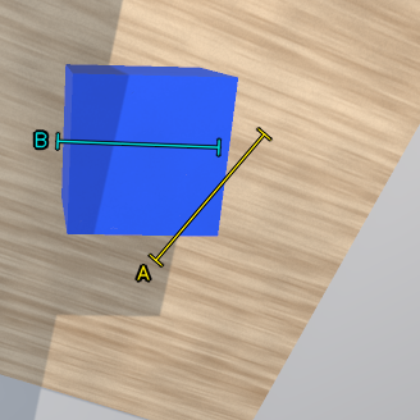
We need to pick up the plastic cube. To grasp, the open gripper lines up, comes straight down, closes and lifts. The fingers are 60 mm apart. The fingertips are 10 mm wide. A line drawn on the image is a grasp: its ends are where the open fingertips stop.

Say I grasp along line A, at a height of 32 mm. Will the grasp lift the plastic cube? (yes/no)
no
